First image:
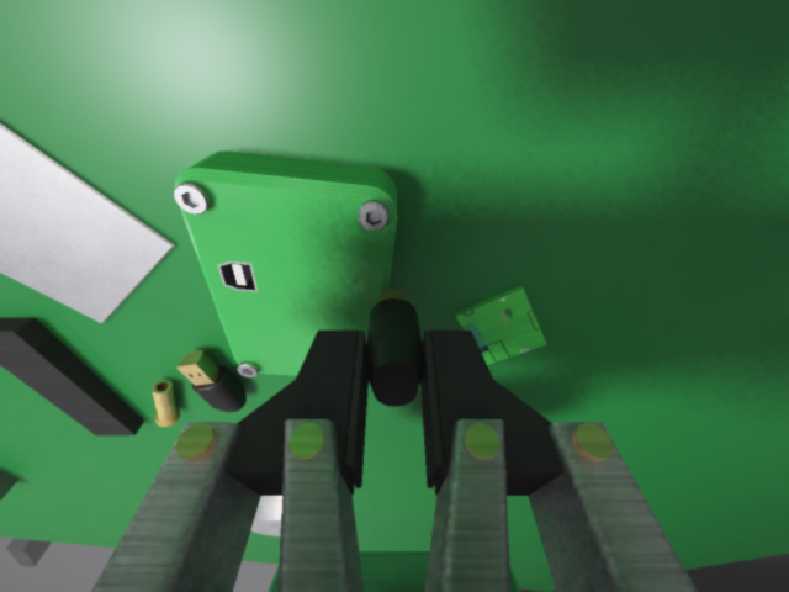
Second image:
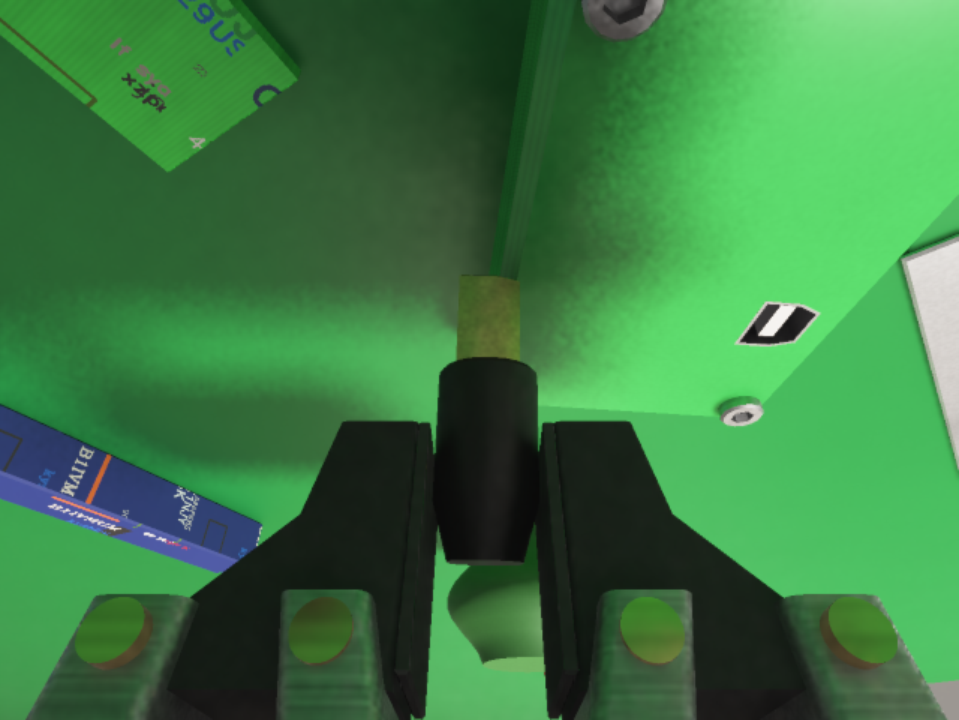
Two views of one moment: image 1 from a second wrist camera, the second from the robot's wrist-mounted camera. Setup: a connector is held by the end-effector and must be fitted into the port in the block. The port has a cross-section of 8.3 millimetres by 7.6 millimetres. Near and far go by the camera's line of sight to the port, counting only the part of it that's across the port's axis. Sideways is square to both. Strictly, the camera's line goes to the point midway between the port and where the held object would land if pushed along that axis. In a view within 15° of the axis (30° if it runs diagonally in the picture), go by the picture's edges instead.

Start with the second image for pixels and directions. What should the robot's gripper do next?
Tilt the connector's rear end 5.3° right and 12.9° to the near side, pivoting on its tip. Twist it 6.2° clockwise, as seen from its rear end. Shift the connector 35 mm right and 21 mm to the far side. Then slide it straight in.
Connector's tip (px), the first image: [392, 301]
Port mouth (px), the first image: [237, 276]
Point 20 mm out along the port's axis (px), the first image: [200, 333]
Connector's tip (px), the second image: [489, 290]
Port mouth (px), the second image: [778, 325]
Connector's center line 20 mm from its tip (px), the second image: [487, 445]
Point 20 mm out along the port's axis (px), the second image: [829, 455]
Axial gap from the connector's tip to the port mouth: 1 mm
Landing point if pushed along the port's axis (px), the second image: [489, 284]
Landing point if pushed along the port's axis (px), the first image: [392, 299]
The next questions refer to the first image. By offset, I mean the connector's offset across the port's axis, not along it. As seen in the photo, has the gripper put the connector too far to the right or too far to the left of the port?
It has put it too far to the right.
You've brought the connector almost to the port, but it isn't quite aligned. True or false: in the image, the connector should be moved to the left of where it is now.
True
